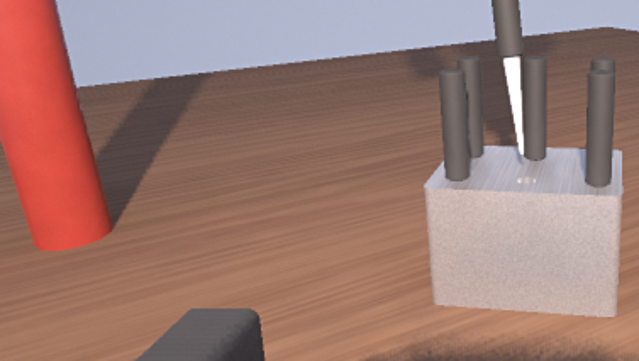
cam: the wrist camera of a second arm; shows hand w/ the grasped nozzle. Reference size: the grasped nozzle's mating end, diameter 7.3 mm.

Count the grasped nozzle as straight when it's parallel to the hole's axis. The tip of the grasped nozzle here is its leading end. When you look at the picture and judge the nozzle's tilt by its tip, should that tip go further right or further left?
The tip should go further left.
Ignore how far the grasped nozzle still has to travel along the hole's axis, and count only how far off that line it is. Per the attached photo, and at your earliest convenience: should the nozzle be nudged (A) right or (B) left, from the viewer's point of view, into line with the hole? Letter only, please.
A
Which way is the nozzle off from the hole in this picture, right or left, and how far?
Left, 2 mm
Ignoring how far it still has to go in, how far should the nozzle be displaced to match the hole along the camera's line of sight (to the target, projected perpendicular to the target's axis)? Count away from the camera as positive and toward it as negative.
-5 mm
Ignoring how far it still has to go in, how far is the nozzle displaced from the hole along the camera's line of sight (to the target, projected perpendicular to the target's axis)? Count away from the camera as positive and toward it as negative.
+5 mm
